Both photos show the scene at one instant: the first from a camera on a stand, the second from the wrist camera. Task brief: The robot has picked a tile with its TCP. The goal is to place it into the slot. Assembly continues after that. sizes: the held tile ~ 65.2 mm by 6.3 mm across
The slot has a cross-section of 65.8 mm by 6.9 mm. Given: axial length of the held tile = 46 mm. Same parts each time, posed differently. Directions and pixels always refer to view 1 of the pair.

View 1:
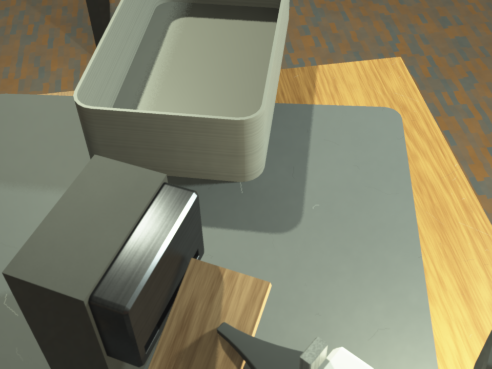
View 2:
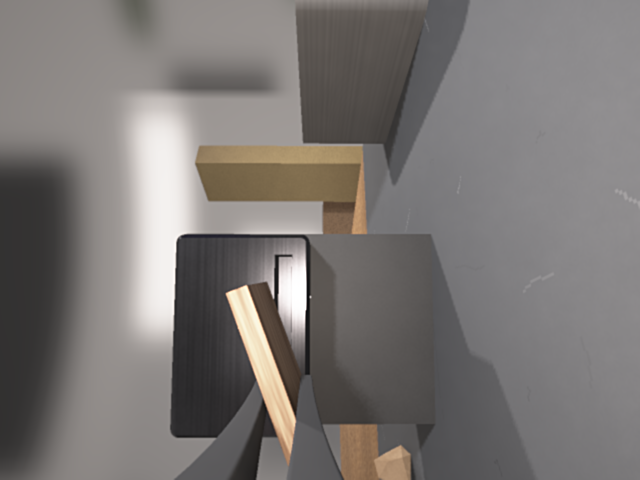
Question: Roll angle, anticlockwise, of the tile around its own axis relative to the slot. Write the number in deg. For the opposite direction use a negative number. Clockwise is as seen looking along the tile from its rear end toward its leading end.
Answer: +21
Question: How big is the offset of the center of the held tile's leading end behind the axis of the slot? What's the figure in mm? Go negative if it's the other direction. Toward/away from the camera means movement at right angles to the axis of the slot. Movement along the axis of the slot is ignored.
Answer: -2
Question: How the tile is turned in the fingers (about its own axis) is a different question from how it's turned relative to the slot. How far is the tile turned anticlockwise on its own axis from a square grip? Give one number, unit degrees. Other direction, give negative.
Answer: +21
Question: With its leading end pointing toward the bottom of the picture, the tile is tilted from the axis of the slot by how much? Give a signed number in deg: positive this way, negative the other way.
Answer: 0
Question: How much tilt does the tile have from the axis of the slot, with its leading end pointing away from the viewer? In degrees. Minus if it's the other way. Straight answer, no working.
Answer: 0
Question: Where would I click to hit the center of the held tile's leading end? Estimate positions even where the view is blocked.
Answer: (170, 315)

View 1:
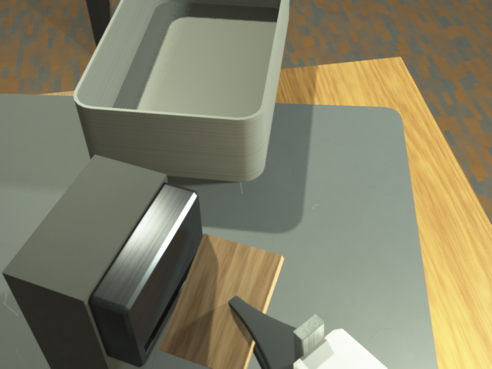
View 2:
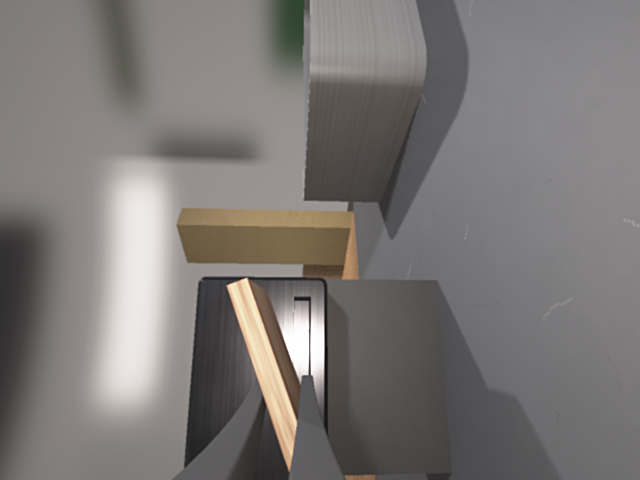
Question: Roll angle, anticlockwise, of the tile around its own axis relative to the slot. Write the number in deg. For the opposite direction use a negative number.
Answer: +21
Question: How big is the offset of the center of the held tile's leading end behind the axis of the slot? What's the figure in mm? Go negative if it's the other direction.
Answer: -3
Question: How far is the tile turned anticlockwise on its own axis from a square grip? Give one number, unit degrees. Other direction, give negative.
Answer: +21
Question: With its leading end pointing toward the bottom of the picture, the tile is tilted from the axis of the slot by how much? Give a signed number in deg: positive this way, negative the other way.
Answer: +1
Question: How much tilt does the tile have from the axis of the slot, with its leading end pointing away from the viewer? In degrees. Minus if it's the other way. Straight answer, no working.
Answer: +4
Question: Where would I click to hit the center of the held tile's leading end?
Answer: (183, 291)

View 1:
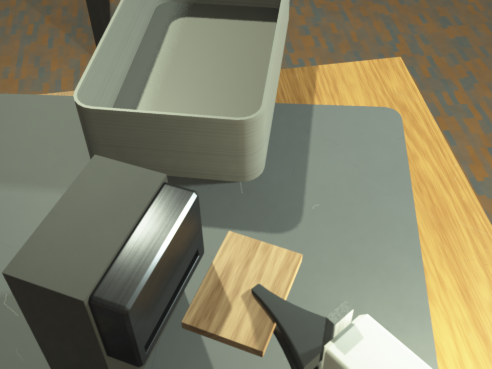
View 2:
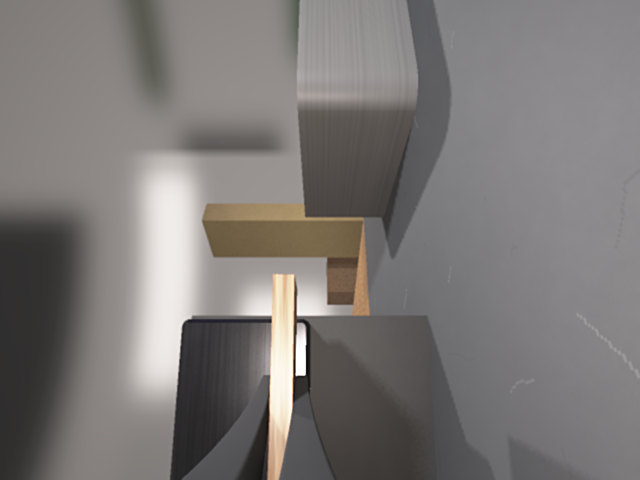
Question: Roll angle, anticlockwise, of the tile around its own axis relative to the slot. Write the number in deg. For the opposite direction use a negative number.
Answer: 0
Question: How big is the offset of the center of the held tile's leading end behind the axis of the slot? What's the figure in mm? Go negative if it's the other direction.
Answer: +13
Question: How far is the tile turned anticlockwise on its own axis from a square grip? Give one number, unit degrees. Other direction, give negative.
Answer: 0
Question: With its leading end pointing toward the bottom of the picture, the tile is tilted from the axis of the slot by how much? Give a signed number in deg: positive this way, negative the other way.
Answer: -1
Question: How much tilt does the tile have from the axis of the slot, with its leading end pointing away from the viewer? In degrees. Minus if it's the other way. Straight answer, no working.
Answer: -2
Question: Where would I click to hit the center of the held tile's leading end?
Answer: (206, 276)

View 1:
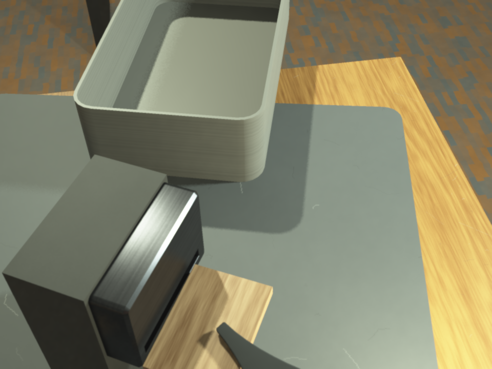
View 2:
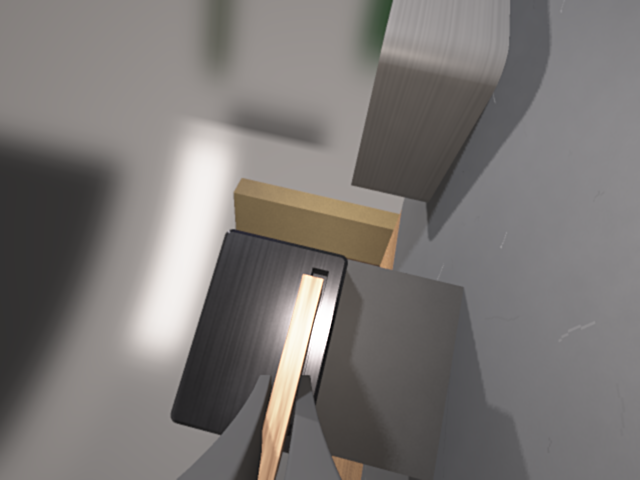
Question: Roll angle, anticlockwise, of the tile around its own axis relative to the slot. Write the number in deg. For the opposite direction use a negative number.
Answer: 0
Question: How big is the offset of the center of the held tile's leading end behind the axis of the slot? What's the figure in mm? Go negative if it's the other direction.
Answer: -5
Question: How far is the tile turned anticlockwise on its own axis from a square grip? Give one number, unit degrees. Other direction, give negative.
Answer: -14
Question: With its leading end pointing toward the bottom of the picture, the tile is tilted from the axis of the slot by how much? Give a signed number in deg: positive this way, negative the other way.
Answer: +1
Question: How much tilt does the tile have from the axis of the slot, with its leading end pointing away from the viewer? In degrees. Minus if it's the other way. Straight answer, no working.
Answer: -1
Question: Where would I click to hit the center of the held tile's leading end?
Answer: (170, 315)

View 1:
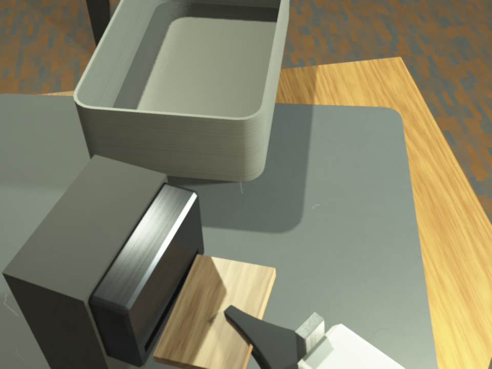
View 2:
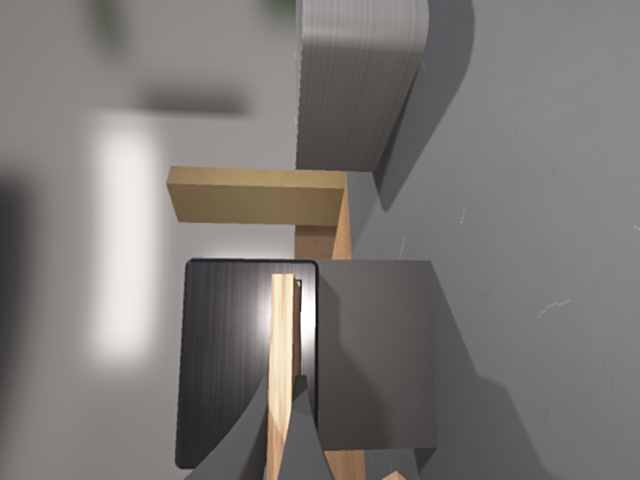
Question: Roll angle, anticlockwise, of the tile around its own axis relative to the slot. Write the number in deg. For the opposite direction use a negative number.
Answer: 0
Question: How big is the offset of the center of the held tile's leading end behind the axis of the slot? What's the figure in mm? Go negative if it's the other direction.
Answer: -2
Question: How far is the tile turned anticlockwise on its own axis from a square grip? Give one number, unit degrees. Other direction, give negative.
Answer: 0
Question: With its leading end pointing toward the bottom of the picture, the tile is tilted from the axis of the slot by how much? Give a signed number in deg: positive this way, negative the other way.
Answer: +6
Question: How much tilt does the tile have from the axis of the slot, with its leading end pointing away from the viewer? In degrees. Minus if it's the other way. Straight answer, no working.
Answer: +2
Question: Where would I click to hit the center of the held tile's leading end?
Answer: (177, 305)

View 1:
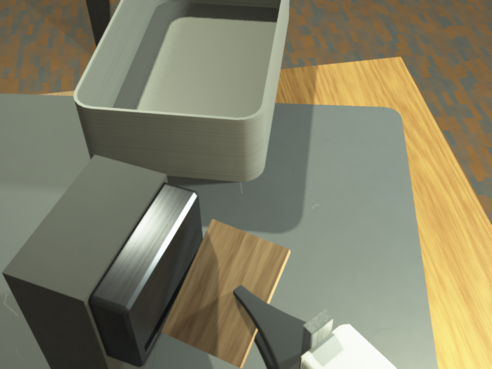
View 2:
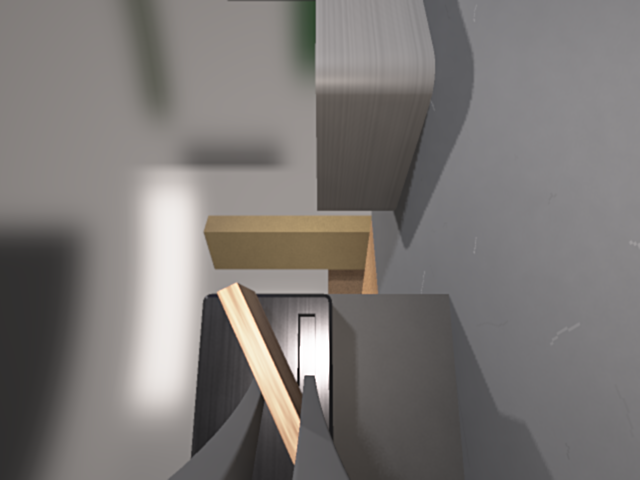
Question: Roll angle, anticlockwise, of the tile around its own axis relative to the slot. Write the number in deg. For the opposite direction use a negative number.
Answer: +26
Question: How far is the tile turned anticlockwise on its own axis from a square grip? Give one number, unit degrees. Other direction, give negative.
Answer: +26
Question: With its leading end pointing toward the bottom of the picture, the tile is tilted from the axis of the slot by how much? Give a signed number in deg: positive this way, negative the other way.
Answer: -5
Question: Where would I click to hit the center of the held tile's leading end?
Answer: (188, 275)
